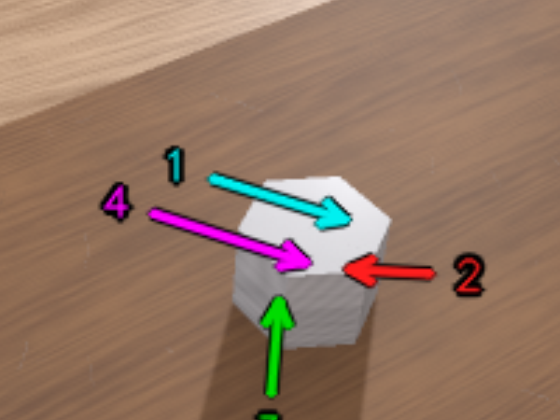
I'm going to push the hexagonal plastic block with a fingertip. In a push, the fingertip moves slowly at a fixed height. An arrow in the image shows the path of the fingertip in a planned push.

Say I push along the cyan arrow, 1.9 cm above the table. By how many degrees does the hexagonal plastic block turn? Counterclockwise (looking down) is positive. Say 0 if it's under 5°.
-20
